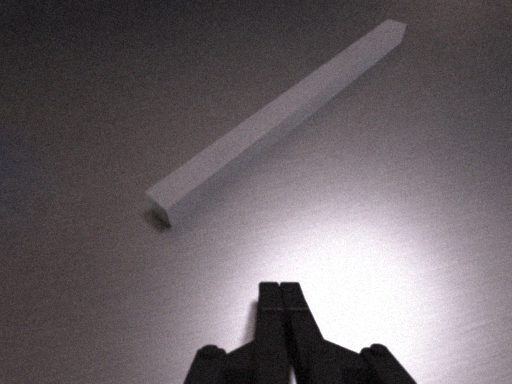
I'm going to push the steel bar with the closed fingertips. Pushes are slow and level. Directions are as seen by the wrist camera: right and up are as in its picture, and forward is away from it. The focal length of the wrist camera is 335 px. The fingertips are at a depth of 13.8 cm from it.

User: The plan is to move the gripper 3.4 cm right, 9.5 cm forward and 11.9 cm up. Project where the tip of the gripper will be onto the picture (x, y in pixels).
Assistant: [318, 84]

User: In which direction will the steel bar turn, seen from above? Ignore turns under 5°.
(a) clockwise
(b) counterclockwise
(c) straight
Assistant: c

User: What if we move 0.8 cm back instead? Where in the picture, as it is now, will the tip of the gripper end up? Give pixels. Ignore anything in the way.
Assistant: [280, 306]
